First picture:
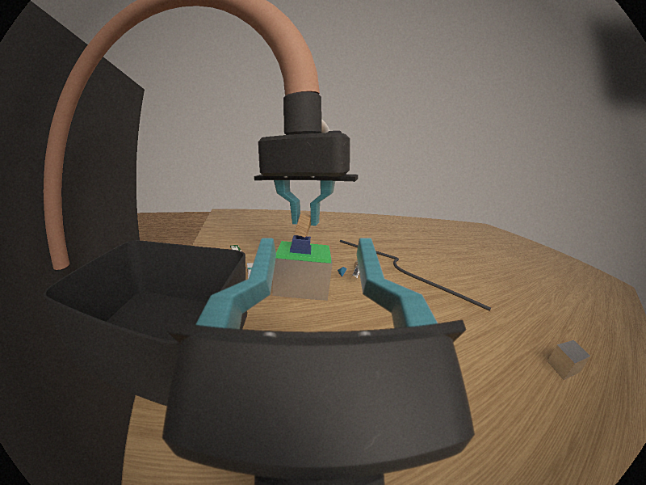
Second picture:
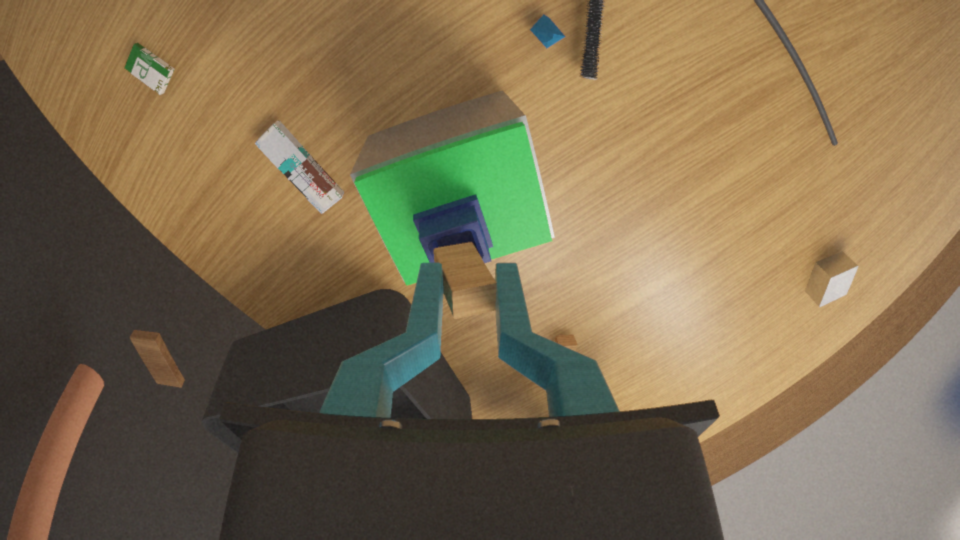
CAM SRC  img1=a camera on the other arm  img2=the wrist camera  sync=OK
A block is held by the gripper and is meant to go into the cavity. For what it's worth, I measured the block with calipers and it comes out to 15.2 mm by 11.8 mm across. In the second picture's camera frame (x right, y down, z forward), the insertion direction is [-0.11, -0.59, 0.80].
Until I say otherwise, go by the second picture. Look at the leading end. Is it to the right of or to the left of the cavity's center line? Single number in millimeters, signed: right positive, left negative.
-1.3

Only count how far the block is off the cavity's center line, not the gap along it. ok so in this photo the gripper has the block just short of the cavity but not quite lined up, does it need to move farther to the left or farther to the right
farther to the right

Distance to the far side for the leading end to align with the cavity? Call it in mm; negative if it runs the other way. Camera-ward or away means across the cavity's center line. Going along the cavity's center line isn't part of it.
-0.2

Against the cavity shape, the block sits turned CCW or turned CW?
CW

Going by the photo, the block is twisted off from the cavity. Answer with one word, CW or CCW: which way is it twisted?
CW

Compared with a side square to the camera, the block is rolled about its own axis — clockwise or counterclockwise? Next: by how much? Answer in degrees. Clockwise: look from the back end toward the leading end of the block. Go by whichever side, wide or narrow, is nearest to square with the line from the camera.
clockwise, 20 degrees

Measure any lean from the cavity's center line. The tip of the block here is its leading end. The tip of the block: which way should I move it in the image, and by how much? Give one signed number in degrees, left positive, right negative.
-12°

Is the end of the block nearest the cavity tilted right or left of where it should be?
left
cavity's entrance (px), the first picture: (301, 237)
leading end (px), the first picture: (301, 234)
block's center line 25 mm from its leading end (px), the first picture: (306, 216)
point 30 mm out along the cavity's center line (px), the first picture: (303, 215)
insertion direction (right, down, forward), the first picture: [-0.11, 0.95, 0.29]
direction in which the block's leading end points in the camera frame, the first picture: [-0.31, 0.90, 0.30]
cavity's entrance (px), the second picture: (456, 250)
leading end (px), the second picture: (453, 258)
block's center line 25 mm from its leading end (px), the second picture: (473, 297)
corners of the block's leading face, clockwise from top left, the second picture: (433, 248), (472, 241), (472, 267), (435, 274)
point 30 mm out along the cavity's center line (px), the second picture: (462, 301)
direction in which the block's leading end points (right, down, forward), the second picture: [-0.31, -0.54, 0.78]
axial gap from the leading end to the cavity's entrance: 4.5 mm
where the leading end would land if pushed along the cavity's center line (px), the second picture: (453, 251)
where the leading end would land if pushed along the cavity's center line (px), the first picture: (300, 237)
